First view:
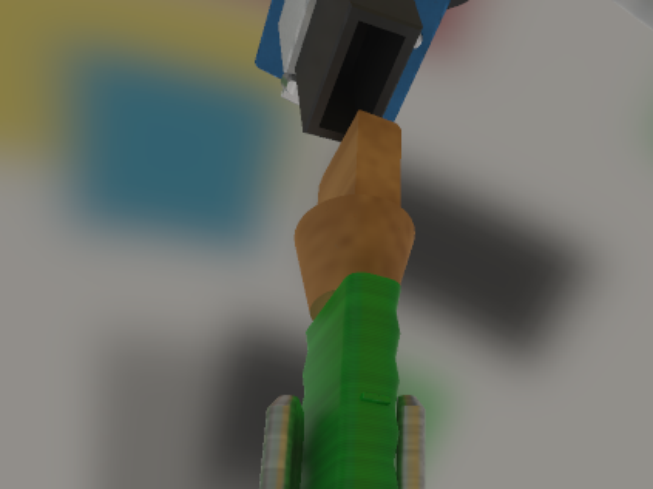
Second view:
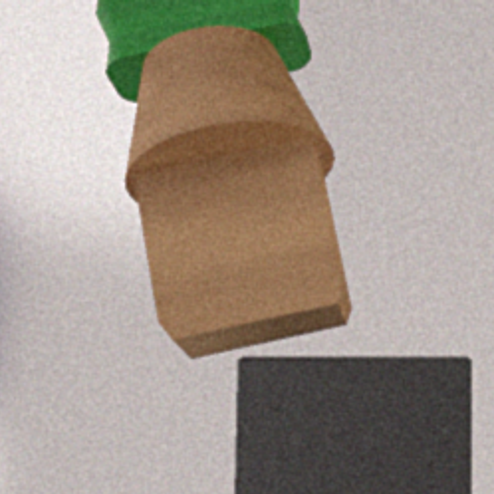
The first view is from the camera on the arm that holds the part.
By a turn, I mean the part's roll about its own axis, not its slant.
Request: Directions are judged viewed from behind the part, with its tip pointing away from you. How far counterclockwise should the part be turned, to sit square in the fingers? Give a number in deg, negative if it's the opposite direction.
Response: +26
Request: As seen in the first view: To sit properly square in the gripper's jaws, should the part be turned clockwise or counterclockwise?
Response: counterclockwise
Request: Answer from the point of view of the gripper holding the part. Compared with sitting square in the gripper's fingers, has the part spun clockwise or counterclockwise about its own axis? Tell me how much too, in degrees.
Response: clockwise, 26°
